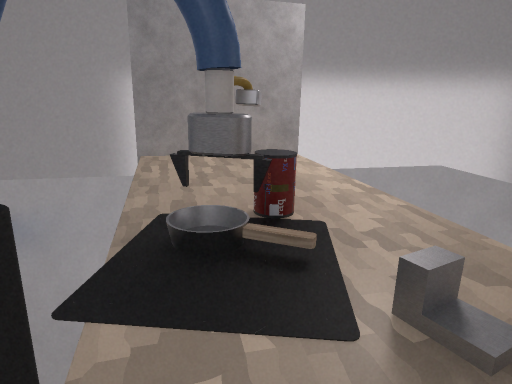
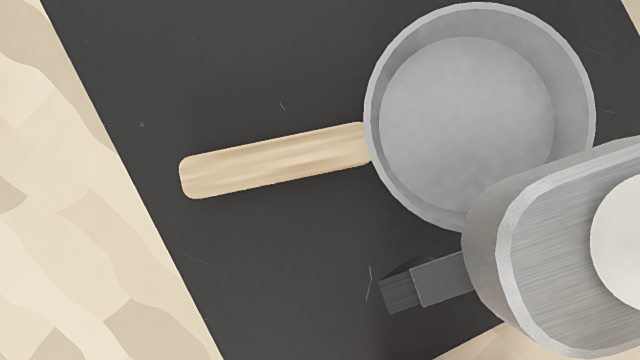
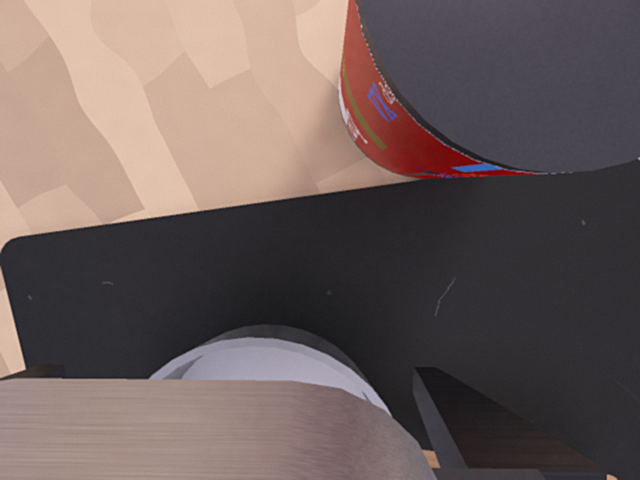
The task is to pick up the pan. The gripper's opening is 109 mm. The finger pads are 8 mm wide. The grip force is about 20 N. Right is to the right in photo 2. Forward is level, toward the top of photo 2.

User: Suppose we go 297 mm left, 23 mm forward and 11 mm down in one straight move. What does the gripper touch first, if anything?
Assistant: Nothing
